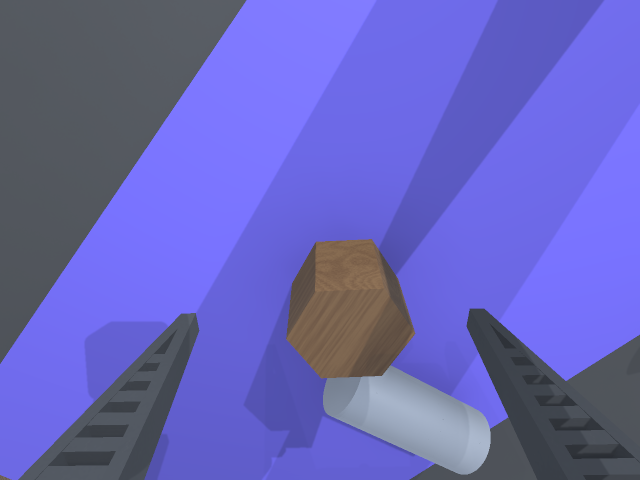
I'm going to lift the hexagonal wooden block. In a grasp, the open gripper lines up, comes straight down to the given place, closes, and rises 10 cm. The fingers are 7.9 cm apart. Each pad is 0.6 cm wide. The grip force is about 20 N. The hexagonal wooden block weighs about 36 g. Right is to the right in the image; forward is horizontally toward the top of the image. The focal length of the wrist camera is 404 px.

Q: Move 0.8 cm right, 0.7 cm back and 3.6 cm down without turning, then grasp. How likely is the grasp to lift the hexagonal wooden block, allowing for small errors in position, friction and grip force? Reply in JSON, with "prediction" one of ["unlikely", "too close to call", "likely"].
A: {"prediction": "too close to call"}

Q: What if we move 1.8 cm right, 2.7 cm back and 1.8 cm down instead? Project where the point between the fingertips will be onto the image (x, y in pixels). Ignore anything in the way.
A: [378, 347]

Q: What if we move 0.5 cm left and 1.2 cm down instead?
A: [315, 296]

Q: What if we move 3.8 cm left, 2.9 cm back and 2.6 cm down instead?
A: [229, 337]

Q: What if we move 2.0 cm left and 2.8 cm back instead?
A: [268, 388]
